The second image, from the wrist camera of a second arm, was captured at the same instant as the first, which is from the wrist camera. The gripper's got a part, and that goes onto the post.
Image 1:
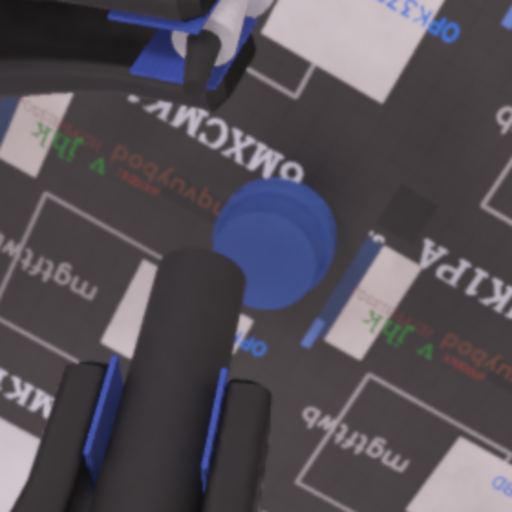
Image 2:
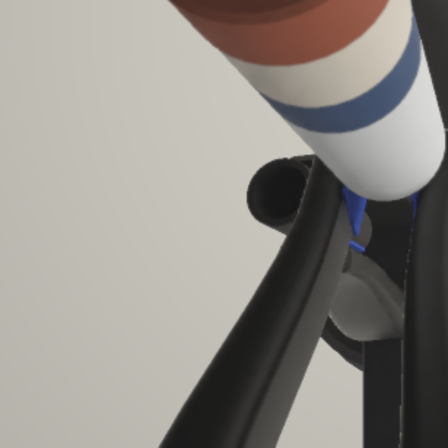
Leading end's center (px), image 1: (202, 275)
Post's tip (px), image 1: (193, 88)
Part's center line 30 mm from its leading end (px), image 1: (159, 453)
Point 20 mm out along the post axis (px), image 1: (167, 201)
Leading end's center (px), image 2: (279, 191)
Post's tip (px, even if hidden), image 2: (405, 175)
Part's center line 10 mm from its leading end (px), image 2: (296, 201)
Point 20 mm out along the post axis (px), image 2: (416, 195)
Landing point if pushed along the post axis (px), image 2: (260, 177)
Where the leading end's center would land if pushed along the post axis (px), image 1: (215, 207)
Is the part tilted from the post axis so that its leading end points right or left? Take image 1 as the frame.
Right
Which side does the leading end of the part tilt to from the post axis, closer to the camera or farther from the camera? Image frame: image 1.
Farther
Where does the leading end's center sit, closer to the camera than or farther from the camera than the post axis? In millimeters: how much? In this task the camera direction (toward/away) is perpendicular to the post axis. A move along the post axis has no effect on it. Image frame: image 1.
Farther, 26 mm
